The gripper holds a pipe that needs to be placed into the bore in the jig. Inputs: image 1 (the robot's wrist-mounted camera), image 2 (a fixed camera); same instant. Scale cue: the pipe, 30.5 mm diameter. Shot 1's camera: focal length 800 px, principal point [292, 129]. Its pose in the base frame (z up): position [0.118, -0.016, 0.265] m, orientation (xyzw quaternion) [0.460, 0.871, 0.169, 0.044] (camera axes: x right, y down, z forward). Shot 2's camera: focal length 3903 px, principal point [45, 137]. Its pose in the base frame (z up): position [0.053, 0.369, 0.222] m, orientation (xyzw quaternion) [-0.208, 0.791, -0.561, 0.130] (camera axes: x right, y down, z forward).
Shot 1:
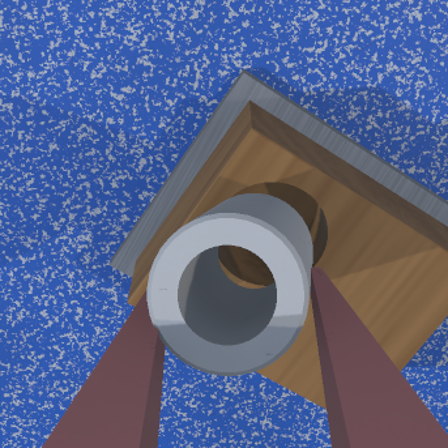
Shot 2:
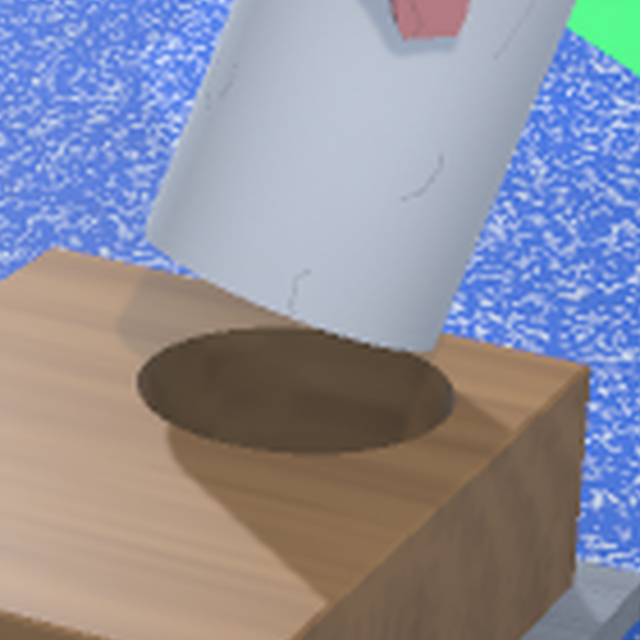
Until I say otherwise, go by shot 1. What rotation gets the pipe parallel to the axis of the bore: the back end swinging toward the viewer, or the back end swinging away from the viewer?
away

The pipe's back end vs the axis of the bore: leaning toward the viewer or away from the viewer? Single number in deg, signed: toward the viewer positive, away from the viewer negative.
21

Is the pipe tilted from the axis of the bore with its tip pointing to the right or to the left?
right

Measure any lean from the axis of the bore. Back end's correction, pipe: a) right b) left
a

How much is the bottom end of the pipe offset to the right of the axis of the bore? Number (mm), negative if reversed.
-4.8

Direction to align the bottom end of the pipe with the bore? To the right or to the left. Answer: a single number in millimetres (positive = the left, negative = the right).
-4.8

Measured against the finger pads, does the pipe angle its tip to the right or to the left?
right
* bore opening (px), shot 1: [270, 235]
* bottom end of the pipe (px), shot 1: [253, 252]
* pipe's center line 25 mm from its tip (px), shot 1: [244, 267]
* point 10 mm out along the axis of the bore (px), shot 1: [272, 253]
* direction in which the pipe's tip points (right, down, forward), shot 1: [0.04, 0.01, 1.00]
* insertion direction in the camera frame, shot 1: [-0.08, -0.33, 0.94]
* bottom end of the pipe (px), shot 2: [289, 286]
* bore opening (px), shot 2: [295, 388]
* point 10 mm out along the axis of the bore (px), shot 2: [301, 292]
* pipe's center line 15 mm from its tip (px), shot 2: [346, 144]
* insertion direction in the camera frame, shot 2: [-0.03, 0.94, 0.34]
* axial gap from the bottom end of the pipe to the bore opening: 8.8 mm
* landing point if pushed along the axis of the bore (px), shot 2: [285, 369]
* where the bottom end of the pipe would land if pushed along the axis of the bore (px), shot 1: [252, 236]

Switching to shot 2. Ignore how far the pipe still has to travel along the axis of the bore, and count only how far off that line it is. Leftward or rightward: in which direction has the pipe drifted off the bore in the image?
Leftward

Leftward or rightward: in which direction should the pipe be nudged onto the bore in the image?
Rightward
